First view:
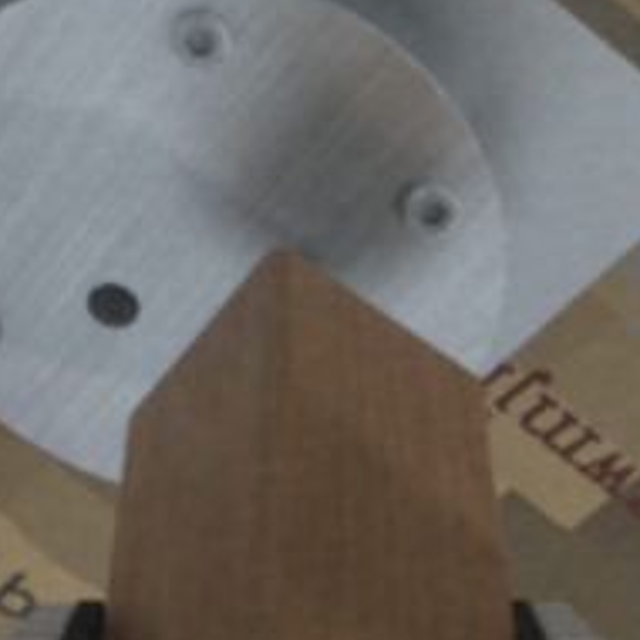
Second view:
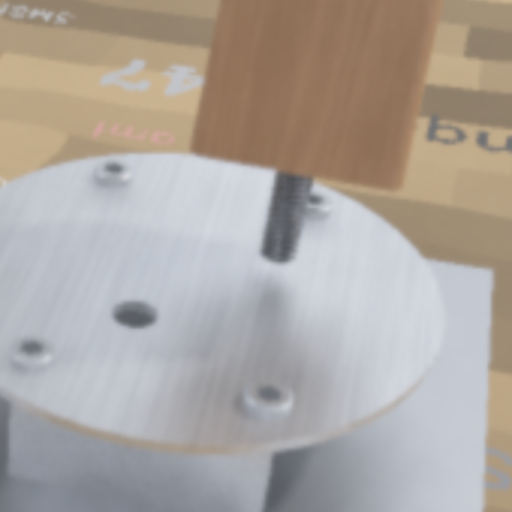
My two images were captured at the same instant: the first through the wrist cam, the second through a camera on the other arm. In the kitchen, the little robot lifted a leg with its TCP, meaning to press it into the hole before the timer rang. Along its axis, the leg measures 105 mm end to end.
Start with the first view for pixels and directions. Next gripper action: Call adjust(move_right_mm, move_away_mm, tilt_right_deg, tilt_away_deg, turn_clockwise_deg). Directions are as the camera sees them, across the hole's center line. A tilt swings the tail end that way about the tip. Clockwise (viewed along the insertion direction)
adjust(-23.7, 9.0, -4, 5, 0)
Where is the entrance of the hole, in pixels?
(113, 306)
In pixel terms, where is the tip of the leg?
(303, 313)
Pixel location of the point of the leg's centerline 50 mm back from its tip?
(303, 587)
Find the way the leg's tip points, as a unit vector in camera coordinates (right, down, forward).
[0.00, -0.52, 0.85]
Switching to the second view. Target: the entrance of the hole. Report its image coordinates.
(134, 314)
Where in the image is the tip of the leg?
(277, 256)
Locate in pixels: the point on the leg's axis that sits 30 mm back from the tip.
(316, 73)
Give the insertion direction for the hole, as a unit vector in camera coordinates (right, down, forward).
[0.02, 0.79, 0.62]
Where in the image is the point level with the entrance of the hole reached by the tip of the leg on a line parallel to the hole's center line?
(274, 273)
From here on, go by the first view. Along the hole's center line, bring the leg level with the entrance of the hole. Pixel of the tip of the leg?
(306, 299)
